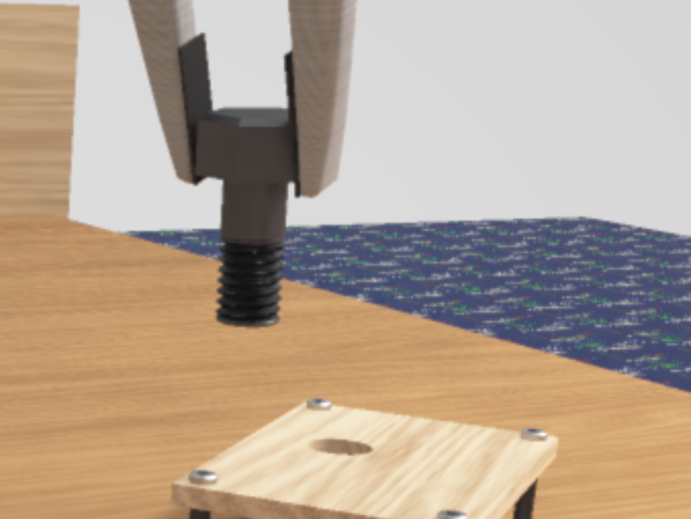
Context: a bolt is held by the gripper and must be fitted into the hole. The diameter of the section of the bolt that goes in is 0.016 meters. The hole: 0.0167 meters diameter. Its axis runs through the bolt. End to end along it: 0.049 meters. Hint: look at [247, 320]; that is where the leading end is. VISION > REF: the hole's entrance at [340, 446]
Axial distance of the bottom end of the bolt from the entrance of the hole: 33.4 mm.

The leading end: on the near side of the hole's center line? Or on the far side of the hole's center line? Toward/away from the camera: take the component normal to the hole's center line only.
near side
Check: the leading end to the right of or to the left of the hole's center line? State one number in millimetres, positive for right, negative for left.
-25.6
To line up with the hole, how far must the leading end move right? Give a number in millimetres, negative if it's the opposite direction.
25.6
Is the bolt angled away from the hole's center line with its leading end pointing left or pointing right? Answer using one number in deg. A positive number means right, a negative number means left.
1
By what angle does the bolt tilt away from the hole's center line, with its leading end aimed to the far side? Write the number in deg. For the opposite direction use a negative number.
3
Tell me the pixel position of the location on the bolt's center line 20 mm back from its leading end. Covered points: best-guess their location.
[252, 238]
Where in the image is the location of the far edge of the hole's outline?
[340, 439]
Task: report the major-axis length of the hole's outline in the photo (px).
66
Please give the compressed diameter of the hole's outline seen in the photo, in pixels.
15
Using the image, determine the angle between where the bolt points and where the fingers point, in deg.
16
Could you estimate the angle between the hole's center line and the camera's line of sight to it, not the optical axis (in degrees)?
76
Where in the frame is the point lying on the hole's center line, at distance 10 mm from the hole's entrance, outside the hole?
[344, 408]
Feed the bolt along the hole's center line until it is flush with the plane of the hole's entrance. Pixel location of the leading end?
[236, 454]
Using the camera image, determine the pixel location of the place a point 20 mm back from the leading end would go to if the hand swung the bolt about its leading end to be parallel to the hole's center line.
[254, 237]
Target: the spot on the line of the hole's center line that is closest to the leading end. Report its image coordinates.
[353, 316]
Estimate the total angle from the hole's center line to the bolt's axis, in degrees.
3
